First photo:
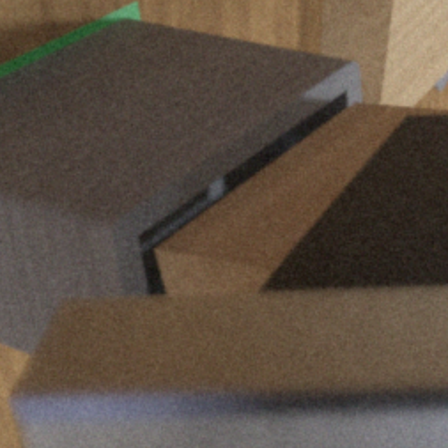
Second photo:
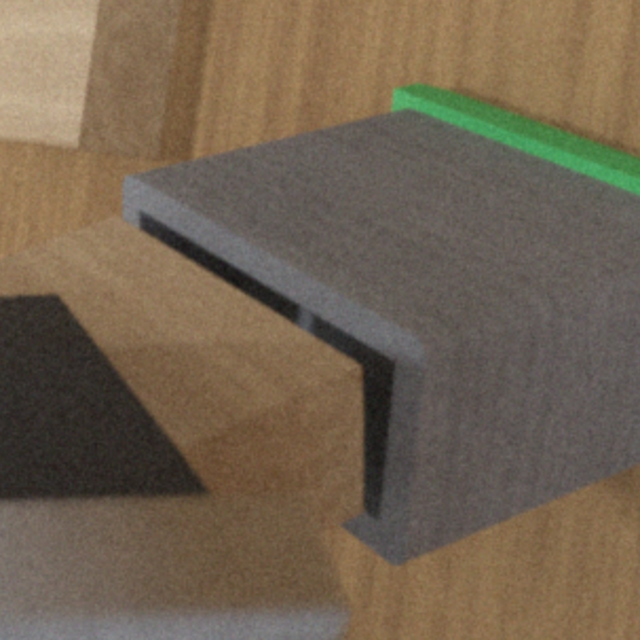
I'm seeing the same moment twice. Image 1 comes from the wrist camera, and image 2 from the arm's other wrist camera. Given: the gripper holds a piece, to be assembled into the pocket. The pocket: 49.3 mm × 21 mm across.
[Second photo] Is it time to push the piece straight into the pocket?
No. Tilt the piece's back end 5 deg toward the top of the picture and 4 deg toward the viewer, pivoting on its leading end. Shift the piece 1.0 mm toward the bottom of the picture and 0.7 mm away from the viewer. Then slide it straight in.
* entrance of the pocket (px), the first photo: (262, 214)
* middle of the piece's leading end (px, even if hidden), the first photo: (274, 224)
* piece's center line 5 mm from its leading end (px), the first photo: (300, 228)
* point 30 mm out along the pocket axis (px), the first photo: (432, 261)
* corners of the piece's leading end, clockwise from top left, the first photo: (155, 250), (347, 109), (366, 204), (186, 361)
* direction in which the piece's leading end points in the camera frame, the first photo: [-0.87, -0.06, 0.48]
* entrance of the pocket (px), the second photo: (248, 352)
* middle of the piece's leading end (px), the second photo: (235, 347)
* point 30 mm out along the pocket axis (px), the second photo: (40, 418)
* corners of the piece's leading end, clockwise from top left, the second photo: (126, 221), (362, 366), (364, 497), (138, 333)
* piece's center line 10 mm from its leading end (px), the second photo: (168, 377)
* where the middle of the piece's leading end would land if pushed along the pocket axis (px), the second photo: (248, 343)
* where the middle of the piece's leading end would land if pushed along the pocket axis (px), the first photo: (263, 221)

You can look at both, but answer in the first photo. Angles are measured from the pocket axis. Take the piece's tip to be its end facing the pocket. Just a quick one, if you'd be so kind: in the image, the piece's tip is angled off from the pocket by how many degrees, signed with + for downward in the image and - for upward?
+5°

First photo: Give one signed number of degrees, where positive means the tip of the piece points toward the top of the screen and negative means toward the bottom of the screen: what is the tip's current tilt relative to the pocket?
-5

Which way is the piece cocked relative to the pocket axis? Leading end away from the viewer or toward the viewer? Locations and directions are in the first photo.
away

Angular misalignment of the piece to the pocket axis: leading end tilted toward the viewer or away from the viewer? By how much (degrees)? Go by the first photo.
4 deg away

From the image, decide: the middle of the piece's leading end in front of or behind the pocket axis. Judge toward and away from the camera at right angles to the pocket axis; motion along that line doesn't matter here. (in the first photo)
behind
